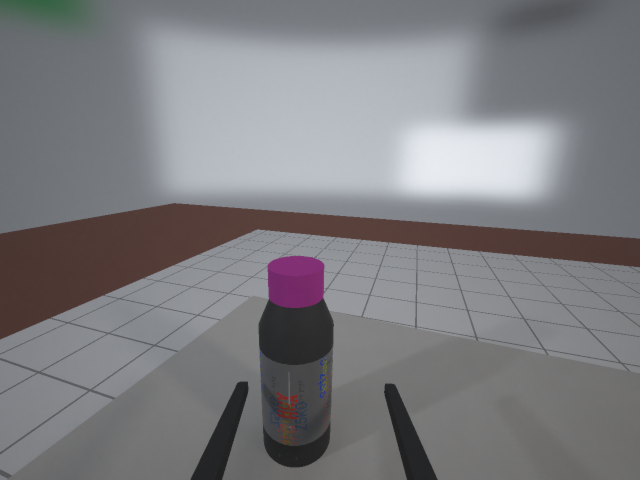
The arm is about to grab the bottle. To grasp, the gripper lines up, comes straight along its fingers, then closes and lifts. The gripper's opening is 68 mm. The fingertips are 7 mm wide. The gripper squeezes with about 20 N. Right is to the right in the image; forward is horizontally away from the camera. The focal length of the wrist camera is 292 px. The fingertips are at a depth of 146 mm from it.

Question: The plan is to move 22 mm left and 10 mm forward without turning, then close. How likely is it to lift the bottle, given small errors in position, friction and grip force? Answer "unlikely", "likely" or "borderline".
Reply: borderline

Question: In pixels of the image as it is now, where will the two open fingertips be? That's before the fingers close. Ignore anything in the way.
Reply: (210, 370) and (338, 372)

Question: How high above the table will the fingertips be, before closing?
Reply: 48 mm
